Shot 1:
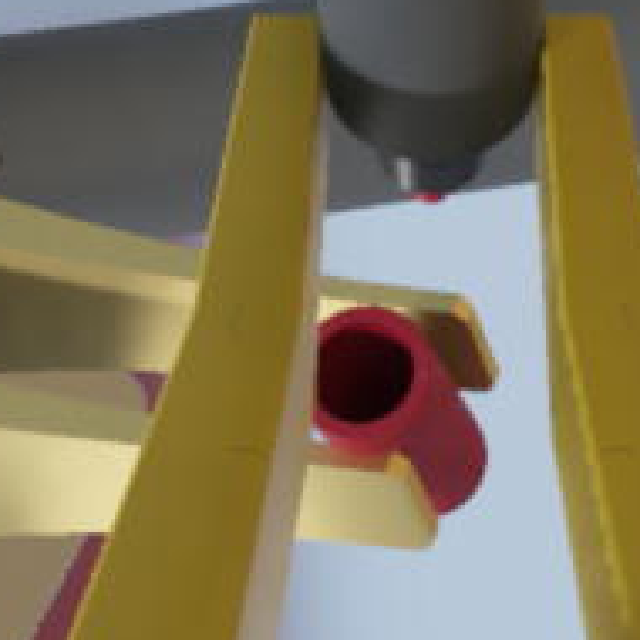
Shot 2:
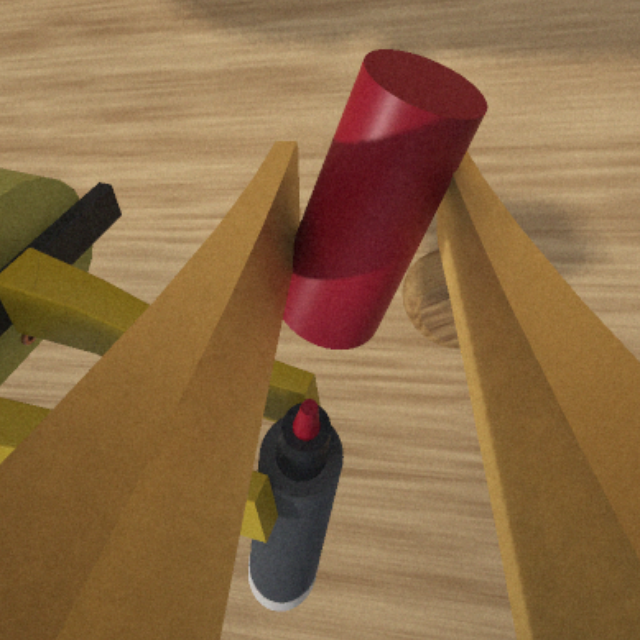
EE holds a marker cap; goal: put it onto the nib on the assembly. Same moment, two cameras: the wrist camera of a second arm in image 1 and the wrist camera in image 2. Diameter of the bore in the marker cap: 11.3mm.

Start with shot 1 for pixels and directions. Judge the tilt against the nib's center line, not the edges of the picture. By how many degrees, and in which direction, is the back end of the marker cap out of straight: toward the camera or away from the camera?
8.2°, away from the camera
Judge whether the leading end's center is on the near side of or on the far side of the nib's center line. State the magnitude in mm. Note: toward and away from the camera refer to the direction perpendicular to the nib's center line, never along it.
far side, 2.4 mm
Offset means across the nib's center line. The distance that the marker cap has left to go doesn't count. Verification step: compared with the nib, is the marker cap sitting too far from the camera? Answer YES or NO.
YES
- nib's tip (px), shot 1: (431, 189)
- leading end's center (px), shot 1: (362, 372)
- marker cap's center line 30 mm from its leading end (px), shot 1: (416, 444)
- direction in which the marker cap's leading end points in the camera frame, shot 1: [-0.19, -0.39, -0.90]
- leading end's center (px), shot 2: (327, 304)
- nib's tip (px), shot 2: (309, 407)
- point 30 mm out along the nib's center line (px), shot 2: (326, 305)
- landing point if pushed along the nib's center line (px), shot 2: (303, 450)
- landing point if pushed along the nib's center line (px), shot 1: (347, 169)
